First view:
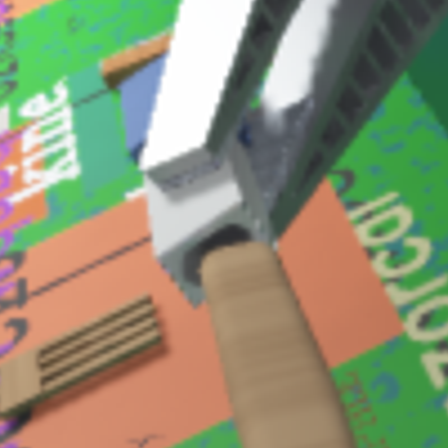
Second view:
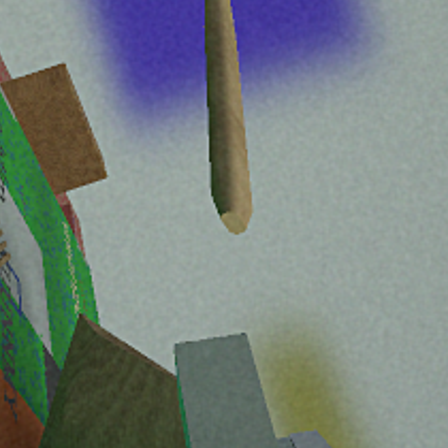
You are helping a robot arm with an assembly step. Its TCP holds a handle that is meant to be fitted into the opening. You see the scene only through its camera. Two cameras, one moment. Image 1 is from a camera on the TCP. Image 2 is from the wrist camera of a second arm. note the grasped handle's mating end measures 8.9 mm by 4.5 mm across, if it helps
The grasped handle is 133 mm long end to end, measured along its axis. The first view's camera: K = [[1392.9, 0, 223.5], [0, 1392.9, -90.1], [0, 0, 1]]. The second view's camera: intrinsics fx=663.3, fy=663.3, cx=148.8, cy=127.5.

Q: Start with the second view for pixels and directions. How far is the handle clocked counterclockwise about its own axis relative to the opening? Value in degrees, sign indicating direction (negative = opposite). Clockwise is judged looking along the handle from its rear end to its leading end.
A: -24

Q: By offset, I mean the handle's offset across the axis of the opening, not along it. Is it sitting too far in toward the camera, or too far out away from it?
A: Too far in toward the camera

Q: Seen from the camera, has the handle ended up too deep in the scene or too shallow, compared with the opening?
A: Too shallow

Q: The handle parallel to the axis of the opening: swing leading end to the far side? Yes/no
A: no

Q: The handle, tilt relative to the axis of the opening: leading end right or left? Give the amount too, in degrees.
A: left, 10 deg

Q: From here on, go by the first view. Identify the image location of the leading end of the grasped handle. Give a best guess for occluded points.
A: (236, 256)

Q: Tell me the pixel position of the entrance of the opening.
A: (217, 255)

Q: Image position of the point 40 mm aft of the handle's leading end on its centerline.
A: (278, 382)

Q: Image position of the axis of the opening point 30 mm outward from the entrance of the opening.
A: (247, 379)

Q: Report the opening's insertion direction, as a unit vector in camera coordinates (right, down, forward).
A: [-0.11, -0.20, 0.97]

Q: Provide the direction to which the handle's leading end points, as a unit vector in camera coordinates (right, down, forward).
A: [-0.08, -0.02, 1.00]

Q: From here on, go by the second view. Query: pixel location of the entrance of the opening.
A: (210, 367)

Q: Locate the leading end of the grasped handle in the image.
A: (233, 223)

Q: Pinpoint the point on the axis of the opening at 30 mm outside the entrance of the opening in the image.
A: (174, 202)

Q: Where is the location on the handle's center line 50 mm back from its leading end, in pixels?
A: (219, 25)

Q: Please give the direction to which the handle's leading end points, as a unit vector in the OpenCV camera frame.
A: [-0.04, 0.69, -0.73]

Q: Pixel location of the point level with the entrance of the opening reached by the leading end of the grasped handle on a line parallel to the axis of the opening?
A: (267, 334)

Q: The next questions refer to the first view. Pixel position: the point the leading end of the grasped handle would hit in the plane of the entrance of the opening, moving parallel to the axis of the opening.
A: (219, 190)
